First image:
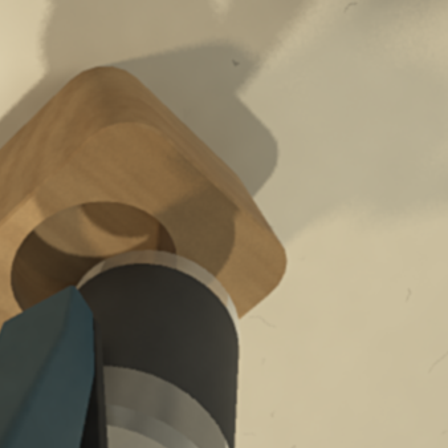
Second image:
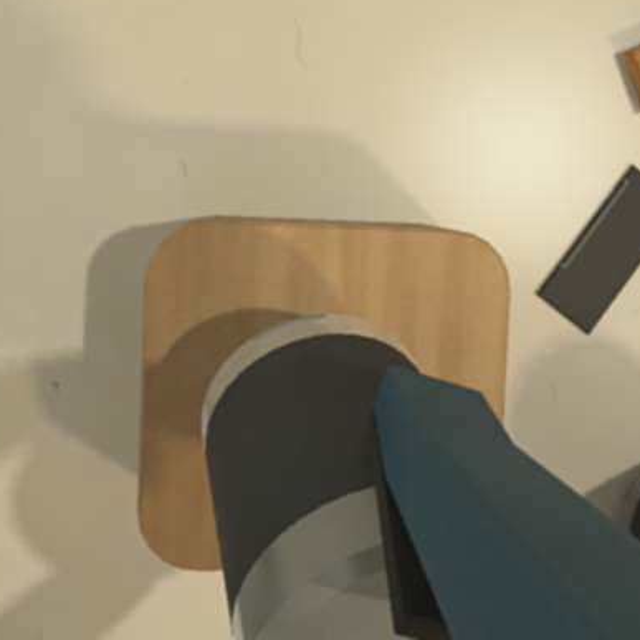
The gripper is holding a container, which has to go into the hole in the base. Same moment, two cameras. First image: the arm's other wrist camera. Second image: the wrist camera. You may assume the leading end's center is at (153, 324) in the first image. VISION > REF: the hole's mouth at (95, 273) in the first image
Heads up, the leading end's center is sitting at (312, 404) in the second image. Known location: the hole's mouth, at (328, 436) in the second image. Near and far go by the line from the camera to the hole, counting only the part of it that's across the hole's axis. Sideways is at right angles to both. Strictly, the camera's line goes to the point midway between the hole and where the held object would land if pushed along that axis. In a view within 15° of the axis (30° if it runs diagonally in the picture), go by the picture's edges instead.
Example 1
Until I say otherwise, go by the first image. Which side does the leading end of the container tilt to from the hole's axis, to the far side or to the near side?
far side
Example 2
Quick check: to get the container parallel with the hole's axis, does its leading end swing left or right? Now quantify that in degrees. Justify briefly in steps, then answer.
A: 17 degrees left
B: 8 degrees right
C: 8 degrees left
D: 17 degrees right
Leading end at (153, 324)
30 mm back along its center line: (131, 408)
If it were straight, that would be at (185, 428)
The difference has a component of 47.5 px left
At about 5.27 px/mm, that's 47.5 / 5.27 = 9.0 mm
Its tail end leans asin(9.0 / 30) = 17° that way, so its leading end points right
Answer: A
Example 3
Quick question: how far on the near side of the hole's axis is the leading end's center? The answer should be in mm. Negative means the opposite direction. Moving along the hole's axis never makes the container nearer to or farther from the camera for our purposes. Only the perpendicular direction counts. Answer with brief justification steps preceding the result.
The first image: leading end at (153, 324), hole at (95, 273)
The second image: leading end at (312, 404), hole at (328, 436)
Let g be the gap along the axis, d the offset away from the first image's camera, and s the offset to the right in the first image
s ≈ 9.9 mm
In the first image it looks 14.5 mm out along the axis: 0.62 g + 0.79 d - 0.04 s = 14.5
In the second image it looks -6.4 mm out along the axis: 0.3 g - 0.55 d - 0.78 s = -6.4
Solving: g = 16.0 mm, d = 6.3 mm
Answer: -6.3
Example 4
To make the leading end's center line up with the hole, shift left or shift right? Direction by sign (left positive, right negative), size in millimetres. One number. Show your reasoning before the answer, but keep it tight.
Leading end at (153, 324), hole at (95, 273)
Gap along the axis ≈ 16.1 mm
Pushed straight in, it lands at (140, 281)
Its miss has a component of 40.6 px right
Scale that way ≈ 4.09 px/mm
Offset = 40.6 / 4.09 = 9.9 mm
Answer: 9.9
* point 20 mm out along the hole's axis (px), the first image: (108, 328)
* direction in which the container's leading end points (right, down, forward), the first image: [0.13, -0.33, 0.93]
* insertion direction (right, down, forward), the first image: [-0.22, -0.49, 0.84]
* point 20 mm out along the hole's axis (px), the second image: (341, 467)
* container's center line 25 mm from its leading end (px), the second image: (344, 497)
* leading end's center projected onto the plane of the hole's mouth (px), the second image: (305, 384)
